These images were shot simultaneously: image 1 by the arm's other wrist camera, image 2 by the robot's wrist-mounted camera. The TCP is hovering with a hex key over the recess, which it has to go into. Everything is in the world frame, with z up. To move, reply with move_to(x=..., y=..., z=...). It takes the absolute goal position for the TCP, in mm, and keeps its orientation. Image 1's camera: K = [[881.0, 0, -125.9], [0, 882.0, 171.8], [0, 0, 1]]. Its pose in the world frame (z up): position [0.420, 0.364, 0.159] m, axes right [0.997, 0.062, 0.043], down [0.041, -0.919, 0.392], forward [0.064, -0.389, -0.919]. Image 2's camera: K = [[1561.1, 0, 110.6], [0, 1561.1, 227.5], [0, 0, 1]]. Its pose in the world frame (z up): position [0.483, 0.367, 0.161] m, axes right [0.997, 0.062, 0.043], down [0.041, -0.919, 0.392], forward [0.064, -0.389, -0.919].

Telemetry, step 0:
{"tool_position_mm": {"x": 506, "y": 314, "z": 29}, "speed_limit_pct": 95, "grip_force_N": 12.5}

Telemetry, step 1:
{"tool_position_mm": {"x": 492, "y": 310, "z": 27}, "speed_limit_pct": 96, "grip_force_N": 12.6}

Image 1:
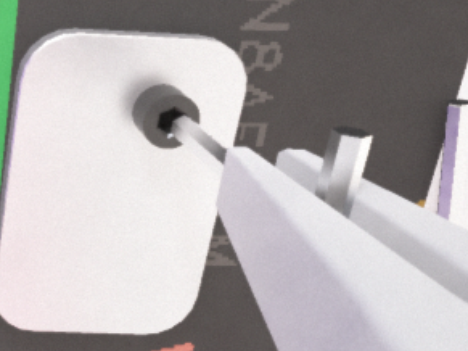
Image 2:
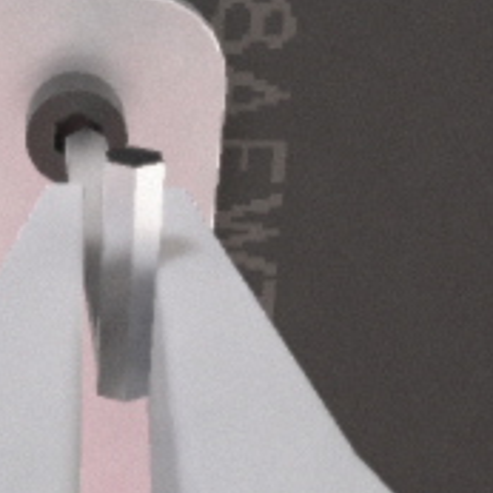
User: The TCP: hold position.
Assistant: move_to(x=492, y=310, z=27)
